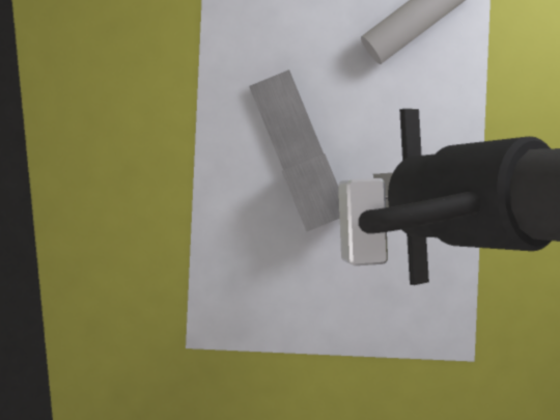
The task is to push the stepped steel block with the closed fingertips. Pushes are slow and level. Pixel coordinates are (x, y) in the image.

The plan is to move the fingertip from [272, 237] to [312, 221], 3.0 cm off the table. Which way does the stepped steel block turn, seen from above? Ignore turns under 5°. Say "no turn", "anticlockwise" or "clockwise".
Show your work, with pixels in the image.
In the image, it goes mostly right.
The center of mass is at [308, 175].
The push's line passes below the center of mass.
Pushing right, below the center of mass, turns it counterclockwise.
Answer: anticlockwise
